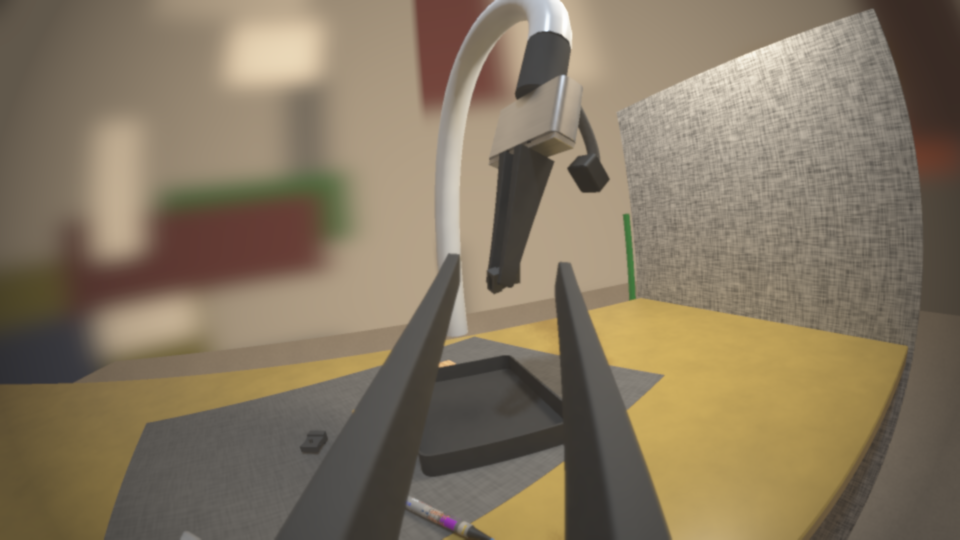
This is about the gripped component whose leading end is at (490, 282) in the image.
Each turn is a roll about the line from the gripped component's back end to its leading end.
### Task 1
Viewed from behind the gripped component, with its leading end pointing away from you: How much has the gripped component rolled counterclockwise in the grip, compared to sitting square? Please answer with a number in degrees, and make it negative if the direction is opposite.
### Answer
22
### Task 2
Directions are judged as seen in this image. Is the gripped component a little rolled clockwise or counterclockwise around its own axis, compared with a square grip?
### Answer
clockwise
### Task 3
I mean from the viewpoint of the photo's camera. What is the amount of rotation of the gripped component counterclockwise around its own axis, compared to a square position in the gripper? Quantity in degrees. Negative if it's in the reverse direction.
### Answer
-22
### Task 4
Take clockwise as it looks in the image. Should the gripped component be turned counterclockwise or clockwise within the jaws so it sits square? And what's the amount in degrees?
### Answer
22 degrees counterclockwise
